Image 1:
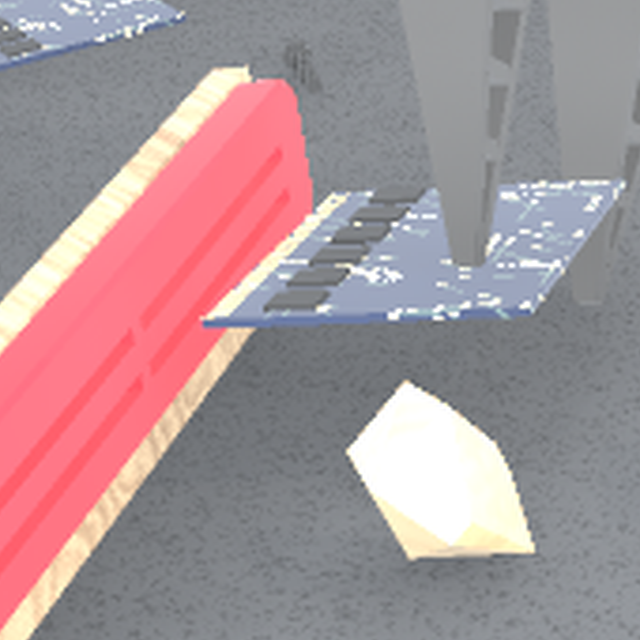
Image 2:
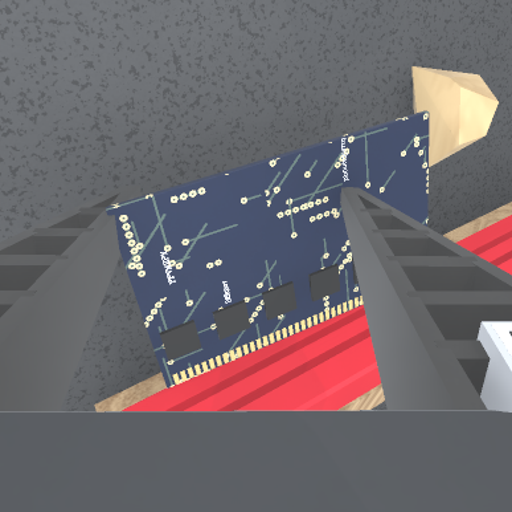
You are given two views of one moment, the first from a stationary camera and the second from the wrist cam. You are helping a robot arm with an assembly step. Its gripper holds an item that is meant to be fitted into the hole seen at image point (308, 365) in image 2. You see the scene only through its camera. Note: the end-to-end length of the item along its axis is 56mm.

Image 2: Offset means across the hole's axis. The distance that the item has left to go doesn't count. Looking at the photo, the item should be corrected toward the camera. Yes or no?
Yes
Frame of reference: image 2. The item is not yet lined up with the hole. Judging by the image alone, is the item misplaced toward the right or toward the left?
Toward the right
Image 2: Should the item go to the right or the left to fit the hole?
It should go to the left.
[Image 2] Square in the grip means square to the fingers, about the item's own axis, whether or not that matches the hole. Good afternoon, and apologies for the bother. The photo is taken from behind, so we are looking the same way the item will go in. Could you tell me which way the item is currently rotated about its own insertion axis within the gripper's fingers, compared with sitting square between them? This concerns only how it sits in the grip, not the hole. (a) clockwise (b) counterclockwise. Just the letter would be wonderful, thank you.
b
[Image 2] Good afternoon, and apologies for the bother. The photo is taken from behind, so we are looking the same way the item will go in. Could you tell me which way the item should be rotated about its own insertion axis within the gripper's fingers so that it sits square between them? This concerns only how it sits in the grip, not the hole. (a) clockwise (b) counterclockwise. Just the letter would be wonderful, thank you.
a
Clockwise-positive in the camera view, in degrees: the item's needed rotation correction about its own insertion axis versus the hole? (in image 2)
-5.8°
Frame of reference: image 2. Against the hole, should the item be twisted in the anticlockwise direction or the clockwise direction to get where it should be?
anticlockwise
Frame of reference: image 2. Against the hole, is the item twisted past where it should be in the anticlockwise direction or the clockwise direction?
clockwise
